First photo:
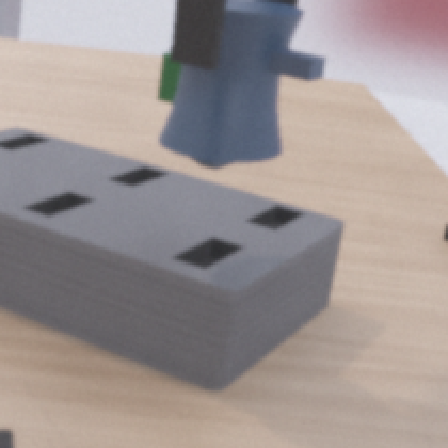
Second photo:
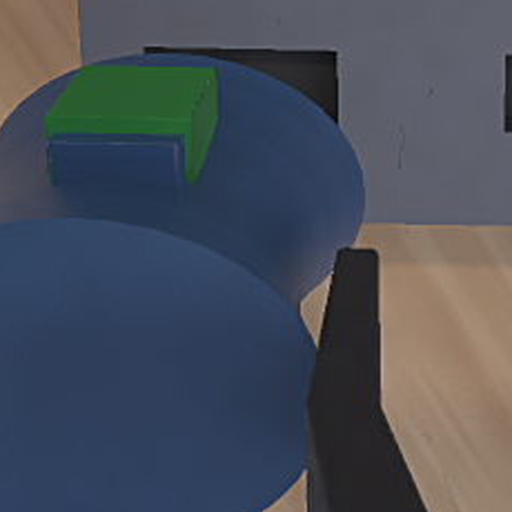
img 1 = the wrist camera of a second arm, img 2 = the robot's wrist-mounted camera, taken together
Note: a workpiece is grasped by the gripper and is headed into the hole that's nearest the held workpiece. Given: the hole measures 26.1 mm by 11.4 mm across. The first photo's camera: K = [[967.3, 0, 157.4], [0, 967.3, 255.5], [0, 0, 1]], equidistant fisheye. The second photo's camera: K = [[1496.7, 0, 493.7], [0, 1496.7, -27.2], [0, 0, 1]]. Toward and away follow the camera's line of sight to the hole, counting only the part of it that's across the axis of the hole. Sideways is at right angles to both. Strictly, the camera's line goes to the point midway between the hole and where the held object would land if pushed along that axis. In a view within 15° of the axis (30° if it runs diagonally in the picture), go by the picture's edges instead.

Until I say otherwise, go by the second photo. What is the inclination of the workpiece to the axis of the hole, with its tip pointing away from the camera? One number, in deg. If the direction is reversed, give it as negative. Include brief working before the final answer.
If it were straight, the workpiece would be seen about 27° from end-on
It's seen about 27° from end-on
Its rear end leans 27 - 27 = 0°
Answer: 0

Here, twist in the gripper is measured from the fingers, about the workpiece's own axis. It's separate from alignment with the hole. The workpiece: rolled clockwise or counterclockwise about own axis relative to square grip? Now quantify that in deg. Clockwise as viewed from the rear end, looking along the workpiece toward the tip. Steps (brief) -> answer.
Across its tip, its midline runs from (132, 170) to (238, 172)
Square in the fingers, that would run from (132, 170) to (238, 172)
So it's rolled about 0°
Answer: 0 degrees

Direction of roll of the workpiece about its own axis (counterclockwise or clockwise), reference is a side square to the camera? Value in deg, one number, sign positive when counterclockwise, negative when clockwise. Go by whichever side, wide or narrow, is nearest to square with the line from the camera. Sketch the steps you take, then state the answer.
Across its tip, its midline runs from (132, 170) to (238, 172)
Square to the camera, that would run from (136, 150) to (233, 192)
So it's rolled about 25° counterclockwise
Answer: 25

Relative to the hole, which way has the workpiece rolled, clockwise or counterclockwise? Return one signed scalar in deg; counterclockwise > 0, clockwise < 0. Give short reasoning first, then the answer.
Across its tip, its midline runs from (132, 170) to (238, 172)
Matched to the hole, that would run from (132, 170) to (238, 172)
So it's rolled about 0°
Answer: 0

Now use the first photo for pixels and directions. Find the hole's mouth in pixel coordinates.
(209, 252)

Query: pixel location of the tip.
(218, 164)

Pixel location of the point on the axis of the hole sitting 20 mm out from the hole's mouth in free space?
(218, 189)

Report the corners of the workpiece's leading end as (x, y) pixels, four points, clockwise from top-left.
(200, 166), (220, 158), (235, 162), (215, 170)

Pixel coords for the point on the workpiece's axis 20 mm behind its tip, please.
(228, 97)

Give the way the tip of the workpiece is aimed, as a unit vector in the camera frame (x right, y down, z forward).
[-0.12, 0.93, 0.36]

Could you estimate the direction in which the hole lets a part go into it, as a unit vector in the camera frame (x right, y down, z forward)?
[-0.12, 0.93, 0.36]

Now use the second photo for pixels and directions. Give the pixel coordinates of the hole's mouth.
(241, 88)

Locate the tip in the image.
(185, 171)

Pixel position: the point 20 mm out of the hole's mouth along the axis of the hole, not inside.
(216, 147)

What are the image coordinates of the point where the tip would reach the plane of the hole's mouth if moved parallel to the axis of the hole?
(225, 85)

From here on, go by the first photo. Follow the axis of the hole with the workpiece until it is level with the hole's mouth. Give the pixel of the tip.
(205, 254)
